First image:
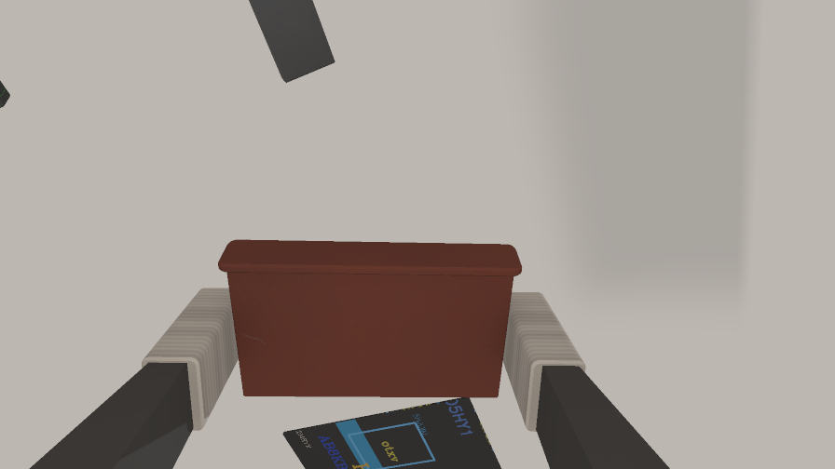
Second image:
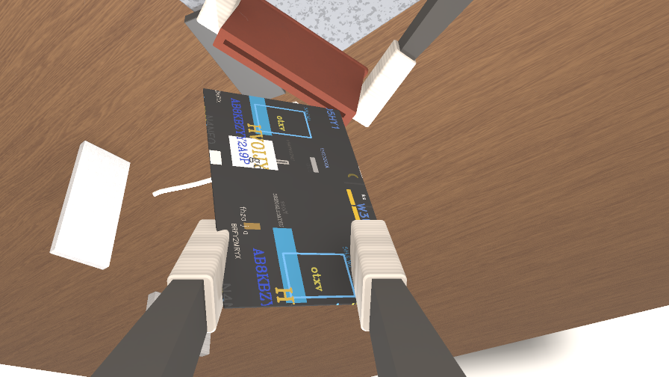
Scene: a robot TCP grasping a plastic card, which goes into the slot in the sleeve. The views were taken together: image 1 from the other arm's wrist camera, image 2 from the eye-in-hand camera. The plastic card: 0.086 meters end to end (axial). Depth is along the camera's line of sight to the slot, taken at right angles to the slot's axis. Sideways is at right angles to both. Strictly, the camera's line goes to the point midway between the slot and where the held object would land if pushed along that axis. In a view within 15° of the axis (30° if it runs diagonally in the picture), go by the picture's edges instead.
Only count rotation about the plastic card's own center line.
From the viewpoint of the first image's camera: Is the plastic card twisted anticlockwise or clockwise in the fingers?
Anticlockwise
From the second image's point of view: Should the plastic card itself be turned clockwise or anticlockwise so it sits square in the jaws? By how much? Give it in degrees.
Anticlockwise, 20°
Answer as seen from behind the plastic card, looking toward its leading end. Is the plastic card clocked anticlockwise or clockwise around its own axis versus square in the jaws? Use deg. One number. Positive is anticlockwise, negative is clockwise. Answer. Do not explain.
-20
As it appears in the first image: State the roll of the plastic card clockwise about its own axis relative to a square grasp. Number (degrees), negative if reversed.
-20
